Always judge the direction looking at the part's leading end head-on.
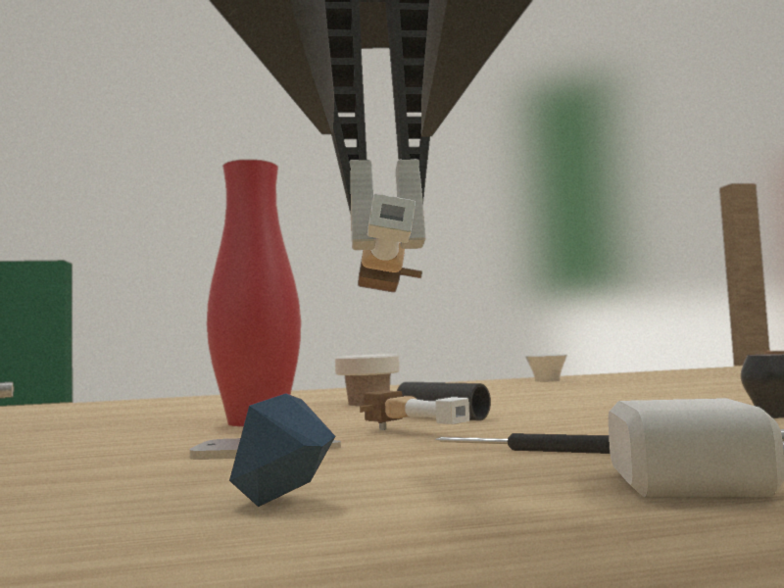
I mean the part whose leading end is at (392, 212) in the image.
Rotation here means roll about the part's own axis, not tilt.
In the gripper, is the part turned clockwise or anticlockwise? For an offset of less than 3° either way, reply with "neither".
clockwise
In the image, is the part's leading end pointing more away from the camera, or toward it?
toward
